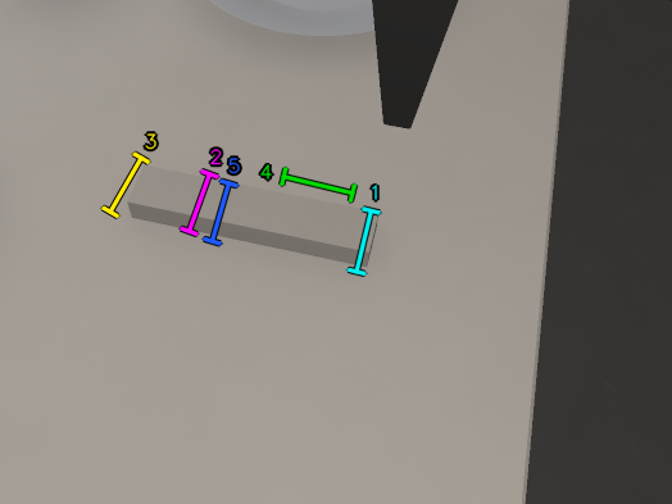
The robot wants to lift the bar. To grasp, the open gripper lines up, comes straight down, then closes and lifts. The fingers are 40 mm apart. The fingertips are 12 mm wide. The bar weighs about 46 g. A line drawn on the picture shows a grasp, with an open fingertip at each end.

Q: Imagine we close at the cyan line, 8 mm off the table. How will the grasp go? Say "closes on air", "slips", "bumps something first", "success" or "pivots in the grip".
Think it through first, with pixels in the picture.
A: Open fingertips: (356, 271) and (371, 210)
Way in: clear.
The fingers overlap it by 6 mm from their tips.
Width at the pads: 26 mm
Once gripped, the pads press on it head-on.
Weight: about 46 g
Center of mass: (253, 214), 63 mm horizontally from the middle of where it's gripped
The pads can hold that.
Answer: success
